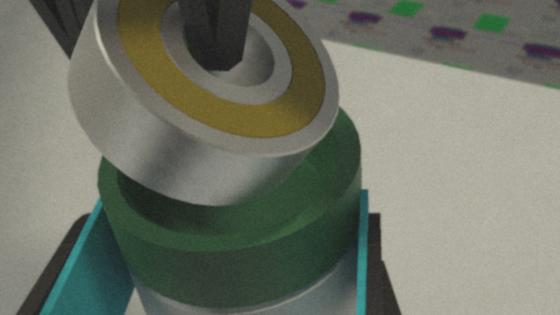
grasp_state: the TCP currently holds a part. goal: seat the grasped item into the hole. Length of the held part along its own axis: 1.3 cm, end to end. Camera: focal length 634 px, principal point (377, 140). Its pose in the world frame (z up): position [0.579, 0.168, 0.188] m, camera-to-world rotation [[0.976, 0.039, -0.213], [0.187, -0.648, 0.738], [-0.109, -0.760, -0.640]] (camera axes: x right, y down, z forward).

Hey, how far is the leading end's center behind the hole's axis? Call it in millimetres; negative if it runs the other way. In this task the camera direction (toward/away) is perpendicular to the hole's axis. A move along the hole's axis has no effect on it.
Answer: -3.5
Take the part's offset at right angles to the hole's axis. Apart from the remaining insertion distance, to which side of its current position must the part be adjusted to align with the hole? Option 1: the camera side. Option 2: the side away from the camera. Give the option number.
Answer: 2
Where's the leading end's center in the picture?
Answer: (195, 101)
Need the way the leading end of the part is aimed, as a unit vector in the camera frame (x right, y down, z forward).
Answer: [-0.56, 0.55, 0.62]
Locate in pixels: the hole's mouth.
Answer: (232, 151)
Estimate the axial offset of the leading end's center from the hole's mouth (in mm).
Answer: 13.9 mm
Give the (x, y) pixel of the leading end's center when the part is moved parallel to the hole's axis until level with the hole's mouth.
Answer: (211, 170)
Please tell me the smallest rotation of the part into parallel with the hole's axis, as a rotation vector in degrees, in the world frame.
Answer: [-1, -35, 1]
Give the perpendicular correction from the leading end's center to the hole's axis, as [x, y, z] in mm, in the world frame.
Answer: [1.8, 5.0, -0.3]
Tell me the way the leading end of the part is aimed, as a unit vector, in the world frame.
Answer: [-0.65, -0.01, -0.76]
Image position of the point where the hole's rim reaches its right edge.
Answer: (335, 131)
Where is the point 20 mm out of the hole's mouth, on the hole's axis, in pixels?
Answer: (213, 50)
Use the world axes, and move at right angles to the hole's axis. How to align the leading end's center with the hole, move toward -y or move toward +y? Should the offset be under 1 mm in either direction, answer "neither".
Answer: +y
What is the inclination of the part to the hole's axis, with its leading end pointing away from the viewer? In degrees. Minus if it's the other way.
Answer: 19
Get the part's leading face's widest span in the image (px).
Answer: 248 px
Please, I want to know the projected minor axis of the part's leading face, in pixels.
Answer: 172 px
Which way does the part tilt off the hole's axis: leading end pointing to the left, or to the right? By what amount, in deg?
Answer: Left, 29 degrees
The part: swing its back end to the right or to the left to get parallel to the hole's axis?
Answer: Left
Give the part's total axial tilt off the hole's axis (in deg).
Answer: 35 degrees
